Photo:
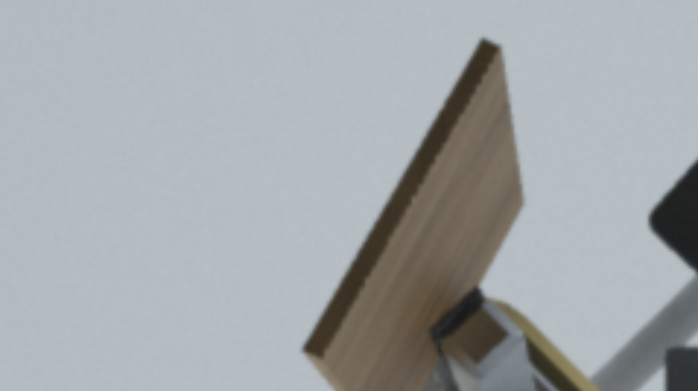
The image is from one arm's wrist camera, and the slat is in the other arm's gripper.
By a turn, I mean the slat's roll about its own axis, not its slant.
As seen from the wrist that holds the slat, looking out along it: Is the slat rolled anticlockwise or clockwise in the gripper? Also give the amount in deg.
Clockwise, 19 degrees
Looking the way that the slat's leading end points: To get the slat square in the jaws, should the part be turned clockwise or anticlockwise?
Anticlockwise
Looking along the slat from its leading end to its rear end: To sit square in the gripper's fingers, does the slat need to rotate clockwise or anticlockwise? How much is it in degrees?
Clockwise, 19 degrees
